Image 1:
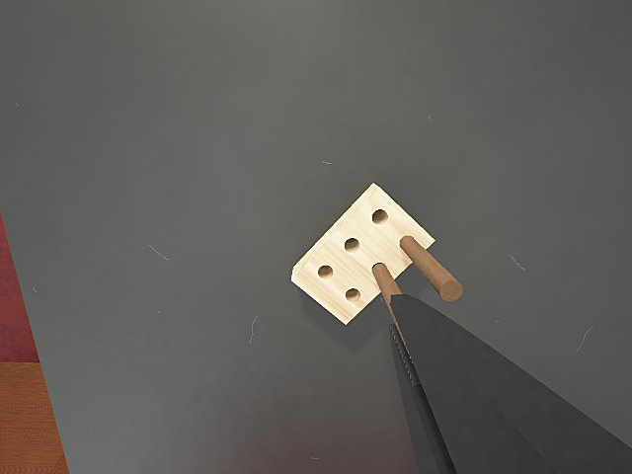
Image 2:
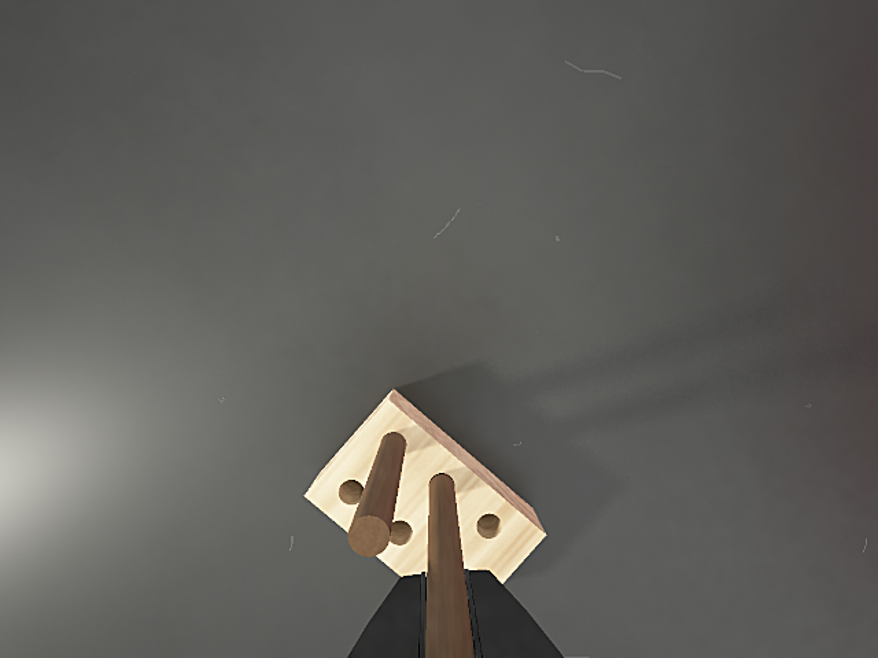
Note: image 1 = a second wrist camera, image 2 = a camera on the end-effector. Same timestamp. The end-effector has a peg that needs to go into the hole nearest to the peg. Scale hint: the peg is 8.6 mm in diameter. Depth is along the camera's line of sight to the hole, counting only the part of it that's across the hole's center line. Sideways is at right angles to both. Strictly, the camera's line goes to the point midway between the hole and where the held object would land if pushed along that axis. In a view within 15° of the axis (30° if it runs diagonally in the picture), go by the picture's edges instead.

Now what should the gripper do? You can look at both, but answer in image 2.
It's lined up and straight, so slide it straight in.
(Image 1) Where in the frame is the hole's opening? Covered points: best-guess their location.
(379, 269)
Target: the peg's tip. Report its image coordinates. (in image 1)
(379, 270)
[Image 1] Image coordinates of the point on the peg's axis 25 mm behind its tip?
(390, 290)
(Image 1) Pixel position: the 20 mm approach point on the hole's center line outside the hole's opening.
(387, 285)
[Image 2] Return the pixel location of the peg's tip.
(441, 486)
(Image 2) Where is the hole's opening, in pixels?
(441, 485)
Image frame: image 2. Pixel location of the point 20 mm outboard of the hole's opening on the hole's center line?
(443, 513)
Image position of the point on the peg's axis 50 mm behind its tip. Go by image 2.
(446, 579)
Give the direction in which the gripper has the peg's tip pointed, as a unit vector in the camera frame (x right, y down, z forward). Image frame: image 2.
[-0.01, -0.05, 1.00]
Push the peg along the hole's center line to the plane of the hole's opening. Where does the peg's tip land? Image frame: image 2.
(441, 485)
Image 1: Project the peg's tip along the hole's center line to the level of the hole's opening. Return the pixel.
(379, 269)
